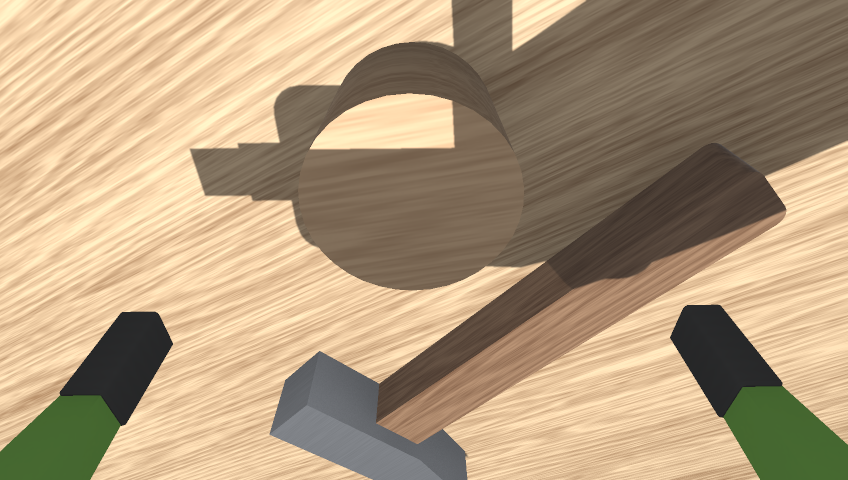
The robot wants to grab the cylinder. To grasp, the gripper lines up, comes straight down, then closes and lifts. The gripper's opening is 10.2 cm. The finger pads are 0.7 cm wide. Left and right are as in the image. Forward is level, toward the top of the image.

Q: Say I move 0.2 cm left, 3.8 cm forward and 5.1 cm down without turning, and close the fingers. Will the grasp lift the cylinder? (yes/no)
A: no
